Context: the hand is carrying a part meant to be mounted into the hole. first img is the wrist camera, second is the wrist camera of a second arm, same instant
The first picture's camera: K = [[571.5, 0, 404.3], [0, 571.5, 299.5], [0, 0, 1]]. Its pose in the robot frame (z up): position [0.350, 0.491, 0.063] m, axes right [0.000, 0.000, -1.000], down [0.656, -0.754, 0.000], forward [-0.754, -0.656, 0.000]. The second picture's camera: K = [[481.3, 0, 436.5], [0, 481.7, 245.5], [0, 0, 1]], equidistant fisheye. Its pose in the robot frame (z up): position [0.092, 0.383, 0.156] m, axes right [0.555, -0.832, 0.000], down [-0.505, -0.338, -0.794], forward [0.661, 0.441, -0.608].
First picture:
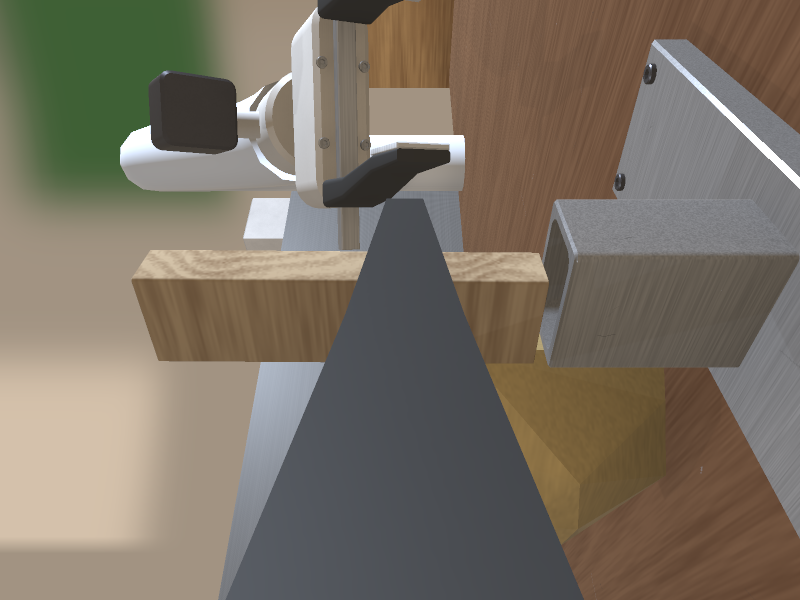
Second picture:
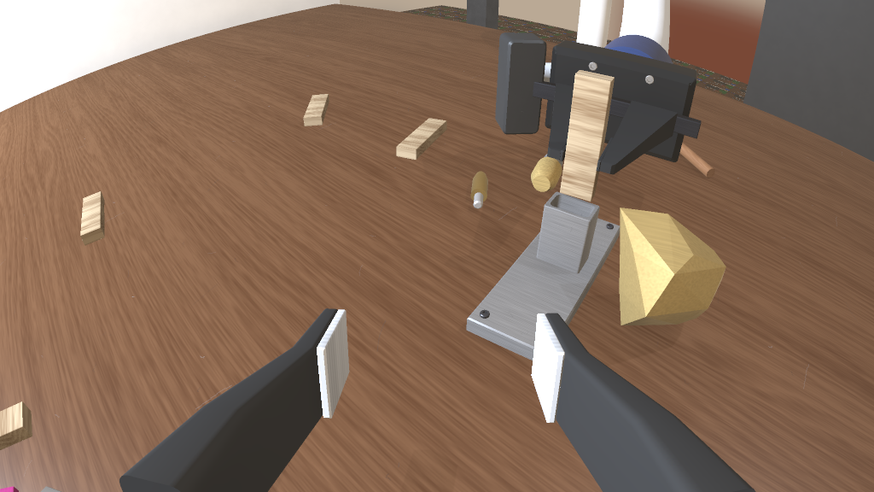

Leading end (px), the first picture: [536, 309]
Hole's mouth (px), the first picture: [551, 285]
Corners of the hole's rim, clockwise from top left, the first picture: [554, 212], [570, 258], [548, 354], [535, 306]
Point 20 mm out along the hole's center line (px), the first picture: [426, 285]
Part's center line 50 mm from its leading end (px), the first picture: [205, 306]
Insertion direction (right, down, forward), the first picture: [1.00, 0.00, 0.00]
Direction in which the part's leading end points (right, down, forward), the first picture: [1.00, 0.01, 0.01]
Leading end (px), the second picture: [577, 193]
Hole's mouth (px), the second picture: [572, 205]
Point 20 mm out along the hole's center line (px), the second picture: [579, 167]
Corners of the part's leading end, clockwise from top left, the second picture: [564, 185], [595, 194], [591, 201], [559, 192]
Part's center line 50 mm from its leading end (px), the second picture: [592, 92]
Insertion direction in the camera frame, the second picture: [0.00, 0.79, 0.61]
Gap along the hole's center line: 3.5 mm
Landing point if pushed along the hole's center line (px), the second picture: [576, 199]
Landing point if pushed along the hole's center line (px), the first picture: [559, 309]
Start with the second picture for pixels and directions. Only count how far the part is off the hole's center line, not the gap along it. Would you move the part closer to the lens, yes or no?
Yes
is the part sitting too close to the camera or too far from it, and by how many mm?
too far from the camera, 6.0 mm
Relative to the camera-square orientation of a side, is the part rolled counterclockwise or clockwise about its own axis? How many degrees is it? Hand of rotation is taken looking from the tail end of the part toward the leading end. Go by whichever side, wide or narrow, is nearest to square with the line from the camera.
Clockwise, 10.6°
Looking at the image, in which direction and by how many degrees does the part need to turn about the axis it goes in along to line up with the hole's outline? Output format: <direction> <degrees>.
clockwise 4.1
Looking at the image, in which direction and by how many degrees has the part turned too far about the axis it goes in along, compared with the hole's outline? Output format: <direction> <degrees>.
counterclockwise 4.1
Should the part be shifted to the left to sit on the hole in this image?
Yes
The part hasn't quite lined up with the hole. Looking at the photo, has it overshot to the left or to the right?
It has overshot to the right.
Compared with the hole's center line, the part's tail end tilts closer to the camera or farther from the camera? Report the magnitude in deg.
Farther, 0.1°
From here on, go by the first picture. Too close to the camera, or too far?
Too close.
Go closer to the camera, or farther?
Farther.
